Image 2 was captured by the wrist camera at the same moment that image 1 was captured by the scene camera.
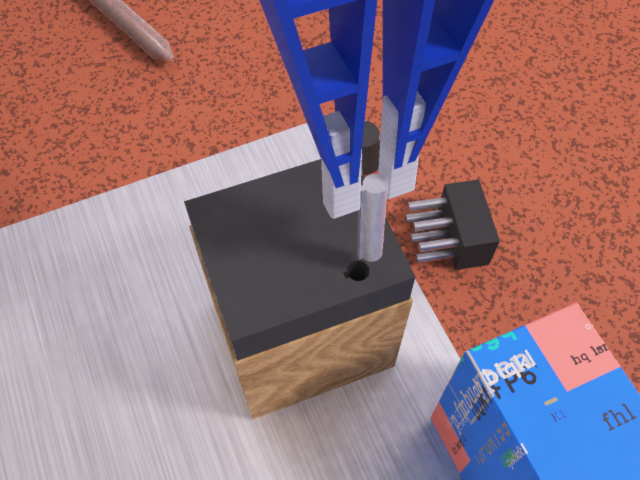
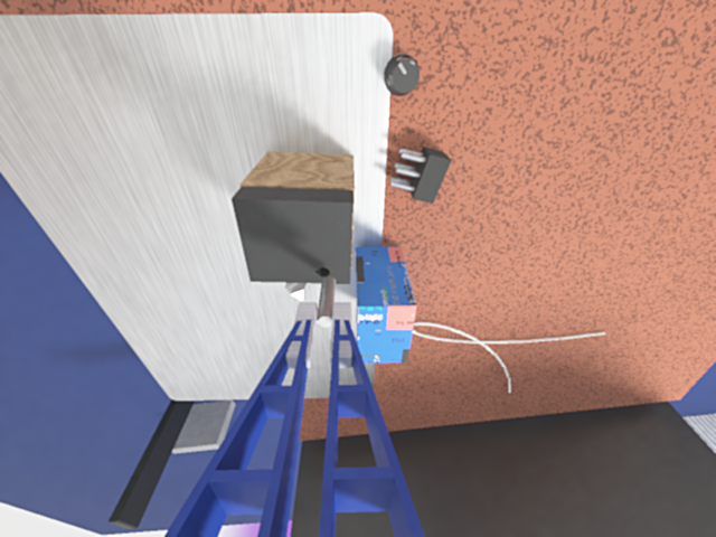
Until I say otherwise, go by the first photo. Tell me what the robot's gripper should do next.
Swing the grasped keyed piece's back end 2.4 deg right and 4.6 deg to the near side, pivoting on its tip. Shift the grasped keyed piece 3.9 mm left and 2.8 mm to the near side. Then slide it straight in.
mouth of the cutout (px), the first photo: (358, 270)
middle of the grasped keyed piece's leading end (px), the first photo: (371, 252)
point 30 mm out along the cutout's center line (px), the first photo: (362, 228)
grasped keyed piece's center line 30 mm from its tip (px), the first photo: (374, 200)
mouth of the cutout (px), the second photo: (323, 272)
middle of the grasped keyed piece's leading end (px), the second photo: (329, 281)
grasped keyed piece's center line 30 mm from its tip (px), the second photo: (326, 311)
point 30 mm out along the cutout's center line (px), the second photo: (319, 303)
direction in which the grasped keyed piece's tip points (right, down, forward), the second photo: [-0.02, -0.52, 0.85]
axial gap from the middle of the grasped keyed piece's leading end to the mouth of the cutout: 9.9 mm
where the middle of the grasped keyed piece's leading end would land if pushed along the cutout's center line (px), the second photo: (330, 272)
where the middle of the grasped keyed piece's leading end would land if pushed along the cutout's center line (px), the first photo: (369, 265)
